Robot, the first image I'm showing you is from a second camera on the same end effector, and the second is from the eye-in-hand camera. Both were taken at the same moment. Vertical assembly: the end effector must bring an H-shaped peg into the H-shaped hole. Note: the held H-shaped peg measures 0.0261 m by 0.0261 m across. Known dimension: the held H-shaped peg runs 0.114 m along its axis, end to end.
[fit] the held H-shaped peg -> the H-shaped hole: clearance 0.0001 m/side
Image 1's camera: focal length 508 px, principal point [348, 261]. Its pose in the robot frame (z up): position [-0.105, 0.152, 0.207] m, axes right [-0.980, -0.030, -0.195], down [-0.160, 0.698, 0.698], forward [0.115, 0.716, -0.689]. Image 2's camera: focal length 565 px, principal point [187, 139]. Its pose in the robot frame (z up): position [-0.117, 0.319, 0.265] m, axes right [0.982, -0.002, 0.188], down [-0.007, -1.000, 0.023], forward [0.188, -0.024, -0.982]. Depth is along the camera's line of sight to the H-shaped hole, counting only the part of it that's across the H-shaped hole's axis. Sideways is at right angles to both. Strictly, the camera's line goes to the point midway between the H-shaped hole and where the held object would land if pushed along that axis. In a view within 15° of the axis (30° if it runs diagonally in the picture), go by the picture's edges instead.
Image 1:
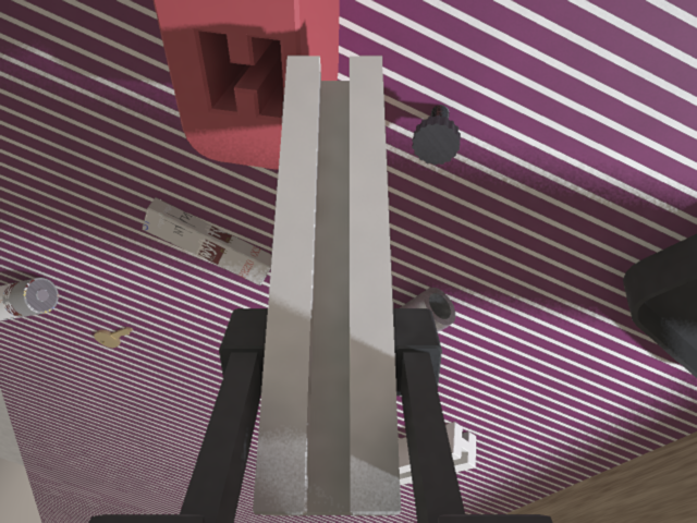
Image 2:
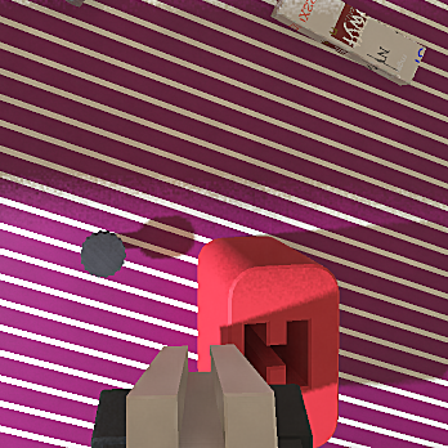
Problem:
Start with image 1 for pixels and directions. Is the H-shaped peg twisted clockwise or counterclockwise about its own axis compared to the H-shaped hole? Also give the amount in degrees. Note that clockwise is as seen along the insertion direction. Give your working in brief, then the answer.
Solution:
Across its tip, its midline runs from [294, 90] to [377, 90]
Matched to the H-shaped hole, that would run from [294, 90] to [377, 90]
So it's rolled about 0°
Answer: 0°
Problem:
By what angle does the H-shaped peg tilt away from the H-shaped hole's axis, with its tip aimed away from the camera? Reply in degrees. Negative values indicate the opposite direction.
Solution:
-9
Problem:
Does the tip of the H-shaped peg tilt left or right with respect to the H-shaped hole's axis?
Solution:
left
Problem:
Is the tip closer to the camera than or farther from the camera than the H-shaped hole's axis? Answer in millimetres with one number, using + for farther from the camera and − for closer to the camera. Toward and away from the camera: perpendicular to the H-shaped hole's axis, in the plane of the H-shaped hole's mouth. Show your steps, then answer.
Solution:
Image 1: tip at [335, 90], H-shaped hole at [242, 78]
Image 2: tip at [199, 383], H-shaped hole at [277, 356]
Let g be the gap along the axis, d the offset away from image 1's camera, and s the offset to the right in image 1
s ≈ 25.6 mm
In image 1 it looks -15.0 mm out along the axis: 0.56 g + 0.82 d - 0.11 s = -15.0
In image 2 it looks -11.4 mm out along the axis: 0.49 g - 0.28 d - 0.82 s = -11.4
Solving: g = 8.0 mm, d = -20.3 mm
Answer: -20.3
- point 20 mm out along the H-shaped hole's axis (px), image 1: [220, 108]
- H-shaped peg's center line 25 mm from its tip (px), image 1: [334, 156]
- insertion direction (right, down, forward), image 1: [0.19, -0.70, 0.69]
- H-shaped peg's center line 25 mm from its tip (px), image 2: [200, 394]
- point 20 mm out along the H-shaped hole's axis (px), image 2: [296, 379]
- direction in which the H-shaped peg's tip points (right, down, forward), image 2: [0.02, 0.28, 0.96]
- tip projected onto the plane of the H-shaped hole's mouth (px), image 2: [195, 373]
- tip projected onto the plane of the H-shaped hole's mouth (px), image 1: [341, 78]
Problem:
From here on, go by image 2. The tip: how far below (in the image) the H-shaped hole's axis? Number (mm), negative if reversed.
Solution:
+4.1
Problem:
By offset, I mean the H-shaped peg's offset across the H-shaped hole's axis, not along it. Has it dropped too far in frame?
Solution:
Yes
